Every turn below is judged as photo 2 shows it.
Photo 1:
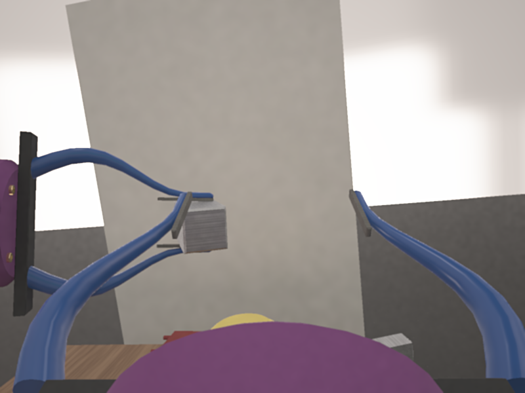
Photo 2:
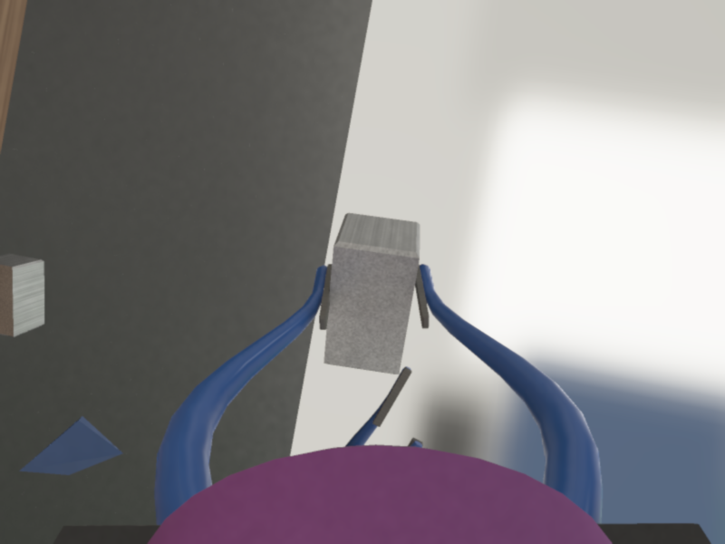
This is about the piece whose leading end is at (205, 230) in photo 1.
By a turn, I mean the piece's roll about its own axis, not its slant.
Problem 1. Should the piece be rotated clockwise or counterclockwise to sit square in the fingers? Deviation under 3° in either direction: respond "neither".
Counterclockwise
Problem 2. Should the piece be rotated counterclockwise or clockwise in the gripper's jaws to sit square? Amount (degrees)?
Counterclockwise, 5°
